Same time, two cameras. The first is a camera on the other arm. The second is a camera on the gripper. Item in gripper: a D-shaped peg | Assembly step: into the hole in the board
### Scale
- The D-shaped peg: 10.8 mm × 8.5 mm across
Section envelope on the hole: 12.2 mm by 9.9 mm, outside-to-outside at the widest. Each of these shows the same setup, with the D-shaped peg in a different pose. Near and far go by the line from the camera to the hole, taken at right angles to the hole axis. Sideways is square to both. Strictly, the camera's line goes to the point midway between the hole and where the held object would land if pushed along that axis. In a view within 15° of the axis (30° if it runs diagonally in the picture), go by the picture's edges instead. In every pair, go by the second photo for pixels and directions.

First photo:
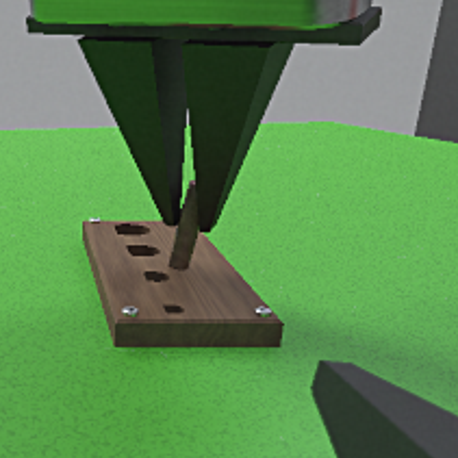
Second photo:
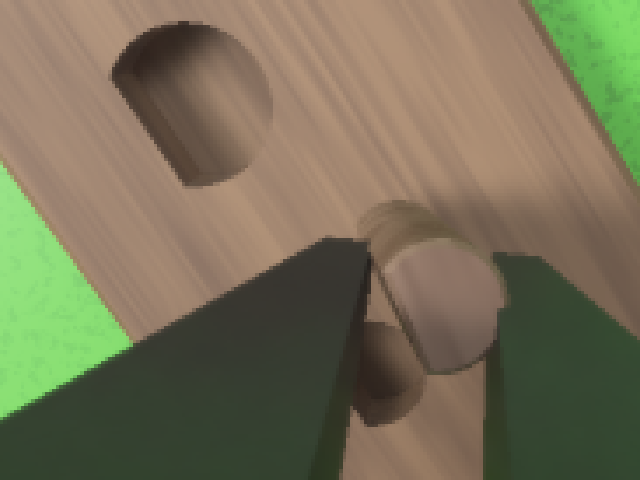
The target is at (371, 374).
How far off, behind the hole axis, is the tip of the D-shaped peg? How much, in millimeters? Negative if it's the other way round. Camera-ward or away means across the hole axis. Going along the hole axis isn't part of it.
-14.6
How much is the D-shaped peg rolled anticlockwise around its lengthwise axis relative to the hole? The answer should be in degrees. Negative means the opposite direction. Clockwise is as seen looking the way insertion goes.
-10
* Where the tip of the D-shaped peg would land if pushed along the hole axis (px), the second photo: (397, 248)
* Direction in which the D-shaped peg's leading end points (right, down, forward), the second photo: [-0.20, -0.12, 0.97]

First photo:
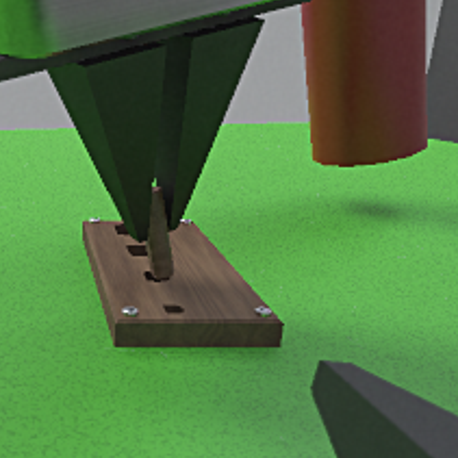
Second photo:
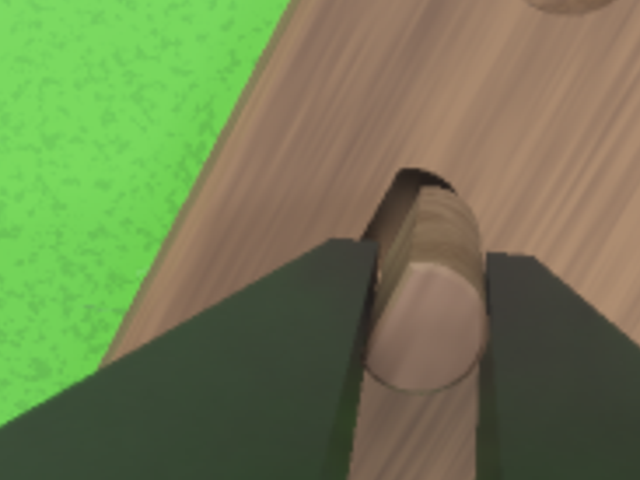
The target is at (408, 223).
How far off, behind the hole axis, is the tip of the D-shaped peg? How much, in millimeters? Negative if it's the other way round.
2.1
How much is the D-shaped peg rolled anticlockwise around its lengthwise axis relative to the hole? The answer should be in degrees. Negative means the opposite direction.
2
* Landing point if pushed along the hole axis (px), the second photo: (428, 233)
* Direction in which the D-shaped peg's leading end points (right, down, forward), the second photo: [-0.04, -0.22, 0.97]

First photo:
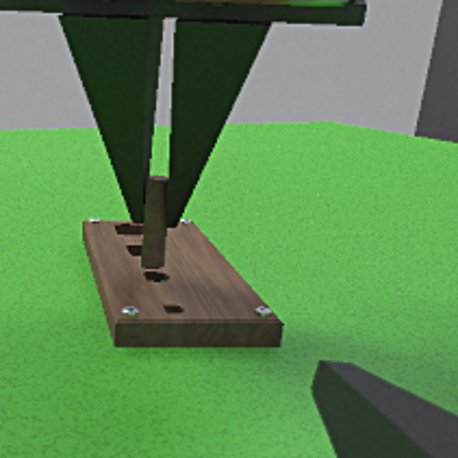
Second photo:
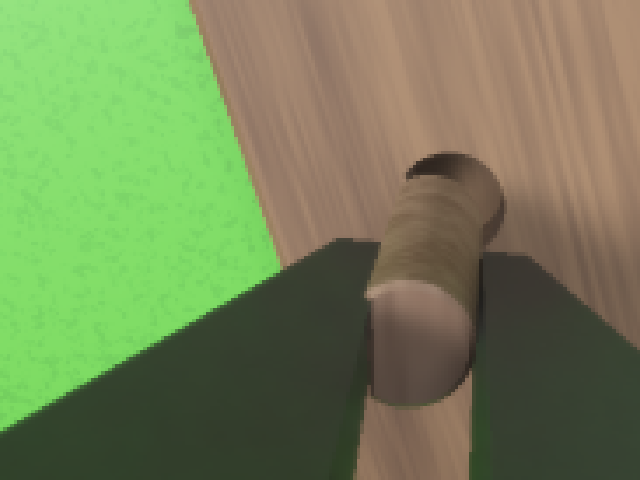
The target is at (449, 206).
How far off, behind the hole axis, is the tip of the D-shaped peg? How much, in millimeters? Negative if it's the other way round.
0.8
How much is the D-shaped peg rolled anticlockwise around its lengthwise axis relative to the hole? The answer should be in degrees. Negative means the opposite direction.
-15
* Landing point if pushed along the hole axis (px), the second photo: (432, 211)
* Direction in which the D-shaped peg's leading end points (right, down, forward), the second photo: [-0.01, -0.30, 0.95]
